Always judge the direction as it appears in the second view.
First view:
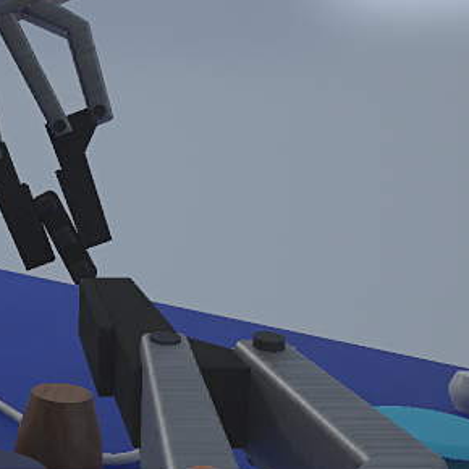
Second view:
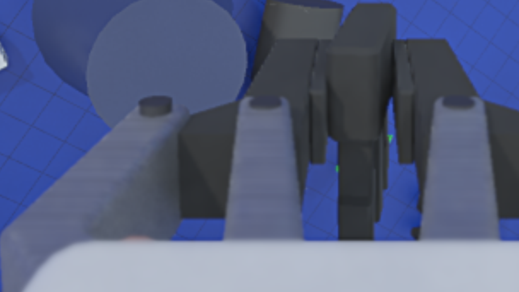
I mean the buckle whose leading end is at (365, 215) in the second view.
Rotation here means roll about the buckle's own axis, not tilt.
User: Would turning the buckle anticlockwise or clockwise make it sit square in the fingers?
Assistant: Anticlockwise
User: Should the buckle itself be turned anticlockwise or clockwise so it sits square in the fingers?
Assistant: Anticlockwise
